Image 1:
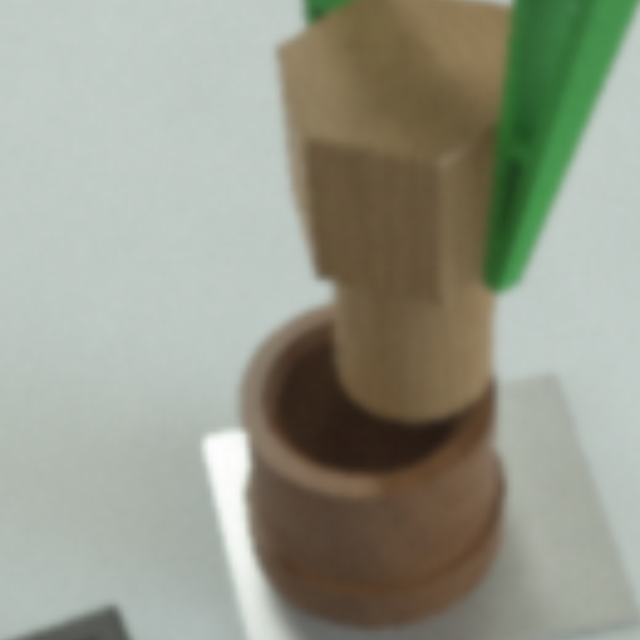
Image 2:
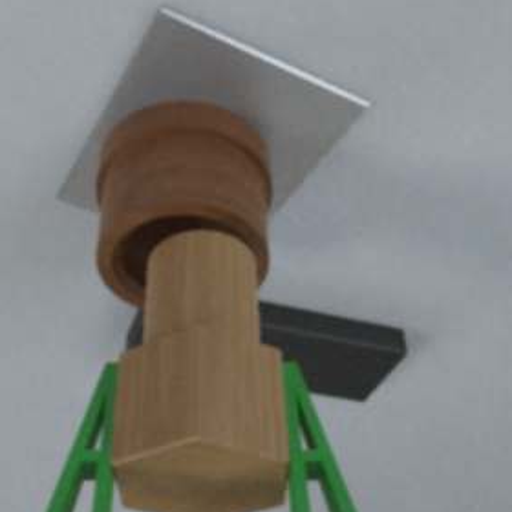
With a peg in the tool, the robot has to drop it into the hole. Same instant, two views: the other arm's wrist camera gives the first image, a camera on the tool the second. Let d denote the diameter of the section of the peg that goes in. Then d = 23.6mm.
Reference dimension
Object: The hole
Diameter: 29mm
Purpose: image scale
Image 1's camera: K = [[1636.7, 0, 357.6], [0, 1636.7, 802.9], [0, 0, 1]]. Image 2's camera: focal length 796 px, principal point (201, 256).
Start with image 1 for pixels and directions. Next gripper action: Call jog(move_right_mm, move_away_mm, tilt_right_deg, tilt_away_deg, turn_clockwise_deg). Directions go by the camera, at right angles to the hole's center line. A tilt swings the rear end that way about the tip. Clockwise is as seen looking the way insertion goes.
jog(-7.6, -0.5, 0, 0, 0)
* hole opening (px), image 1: (367, 393)
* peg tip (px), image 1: (416, 360)
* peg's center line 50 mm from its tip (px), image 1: (408, 76)
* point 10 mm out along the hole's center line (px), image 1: (364, 347)
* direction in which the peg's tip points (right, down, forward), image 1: [0.05, 0.47, 0.88]
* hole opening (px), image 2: (182, 264)
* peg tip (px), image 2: (201, 267)
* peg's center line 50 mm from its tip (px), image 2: (201, 480)
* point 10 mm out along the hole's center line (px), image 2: (182, 298)
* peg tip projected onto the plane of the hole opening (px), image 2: (201, 246)
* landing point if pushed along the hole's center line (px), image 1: (416, 388)
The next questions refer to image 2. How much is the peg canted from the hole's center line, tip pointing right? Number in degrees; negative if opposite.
0
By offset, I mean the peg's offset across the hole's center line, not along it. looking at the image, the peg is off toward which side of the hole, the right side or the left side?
the right side
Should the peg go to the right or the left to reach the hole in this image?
The left
